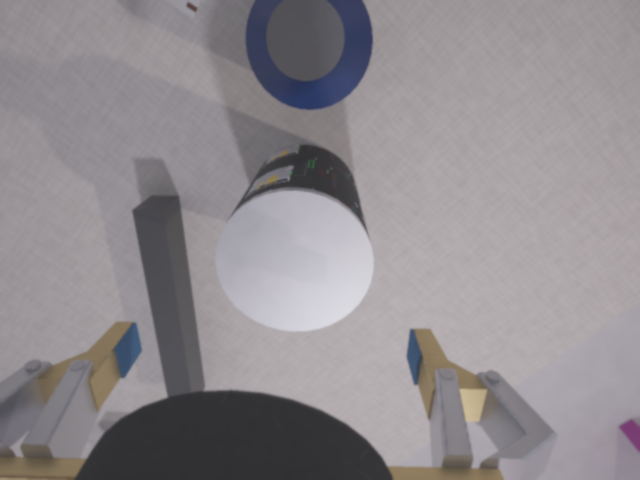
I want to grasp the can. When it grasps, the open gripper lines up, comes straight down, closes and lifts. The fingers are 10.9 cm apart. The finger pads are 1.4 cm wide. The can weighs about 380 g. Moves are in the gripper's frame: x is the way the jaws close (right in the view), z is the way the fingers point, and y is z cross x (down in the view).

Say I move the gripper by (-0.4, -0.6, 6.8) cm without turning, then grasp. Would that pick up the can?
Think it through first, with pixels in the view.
Open fingertips: (183, 250) and (379, 254)
Their height above the table: 7.6 cm
Way in: clear.
The fingers overlap it by 3.4 cm from their tips.
Width at the pads: 7.3 cm
Once gripped, the pads press on it about 5° from head-on.
Weight: about 380 g
Center of mass: (301, 223), 1.0 cm horizontally from the middle of where it's gripped
The pads can hold that.
Answer: Yes.
